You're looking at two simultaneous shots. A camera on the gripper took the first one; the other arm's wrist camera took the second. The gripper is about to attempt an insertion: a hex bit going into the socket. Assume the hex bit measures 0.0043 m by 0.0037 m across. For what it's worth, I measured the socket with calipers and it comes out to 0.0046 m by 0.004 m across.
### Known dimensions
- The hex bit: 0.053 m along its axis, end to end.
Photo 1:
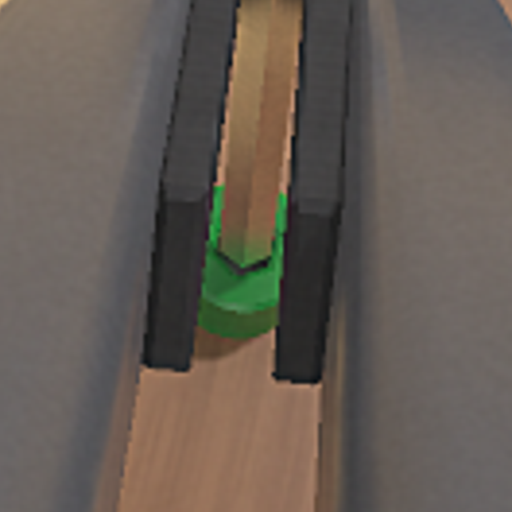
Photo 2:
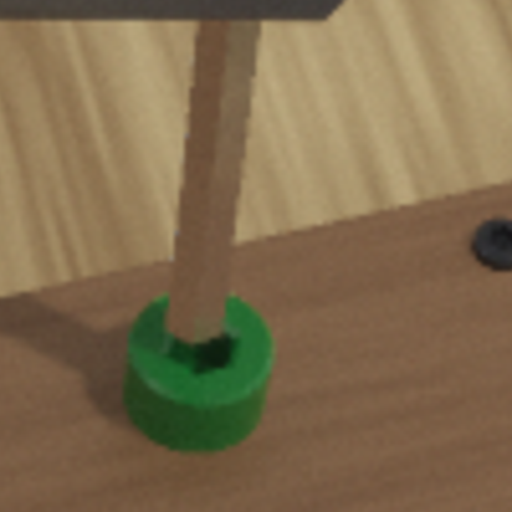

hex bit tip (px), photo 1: (246, 239)
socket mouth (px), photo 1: (245, 243)
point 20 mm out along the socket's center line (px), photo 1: (272, 131)
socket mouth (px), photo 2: (201, 342)
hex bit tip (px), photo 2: (194, 322)
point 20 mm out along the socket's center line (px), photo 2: (231, 153)
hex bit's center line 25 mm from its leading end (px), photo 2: (224, 60)
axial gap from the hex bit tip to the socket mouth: 3 mm
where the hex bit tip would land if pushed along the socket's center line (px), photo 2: (190, 345)
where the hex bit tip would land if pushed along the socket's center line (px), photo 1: (242, 253)

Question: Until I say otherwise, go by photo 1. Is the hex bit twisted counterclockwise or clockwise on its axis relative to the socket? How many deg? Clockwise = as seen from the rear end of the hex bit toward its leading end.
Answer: counterclockwise, 7 degrees

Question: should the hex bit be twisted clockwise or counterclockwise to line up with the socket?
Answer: clockwise

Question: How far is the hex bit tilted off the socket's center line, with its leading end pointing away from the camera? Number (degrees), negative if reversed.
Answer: 0

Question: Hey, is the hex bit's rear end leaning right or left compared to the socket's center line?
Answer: left
